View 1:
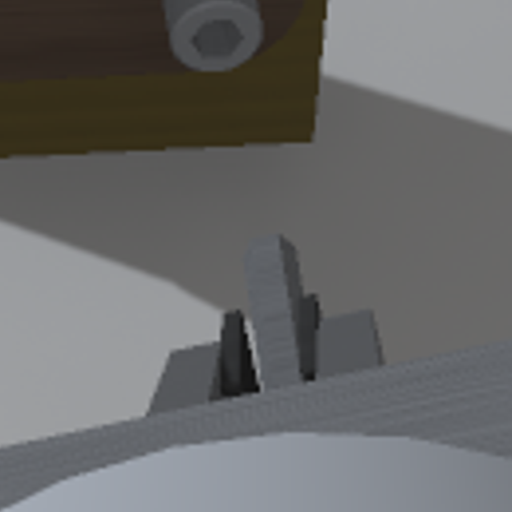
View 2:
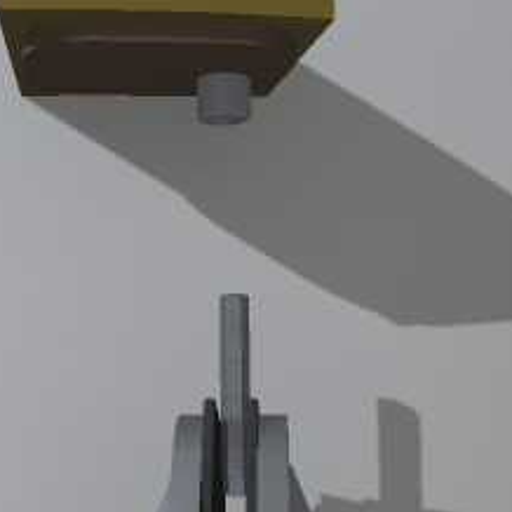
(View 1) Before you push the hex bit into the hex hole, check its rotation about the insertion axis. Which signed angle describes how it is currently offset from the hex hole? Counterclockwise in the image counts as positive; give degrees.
+15°
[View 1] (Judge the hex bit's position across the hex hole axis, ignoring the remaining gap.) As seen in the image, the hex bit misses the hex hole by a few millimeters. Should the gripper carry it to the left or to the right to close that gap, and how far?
To the left, 0.7 mm
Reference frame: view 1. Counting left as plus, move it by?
0.7 mm
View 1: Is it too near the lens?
No
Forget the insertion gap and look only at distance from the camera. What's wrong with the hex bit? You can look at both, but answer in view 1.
Too far from the camera.
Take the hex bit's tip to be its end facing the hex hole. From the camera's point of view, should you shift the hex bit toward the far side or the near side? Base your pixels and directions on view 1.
The near side
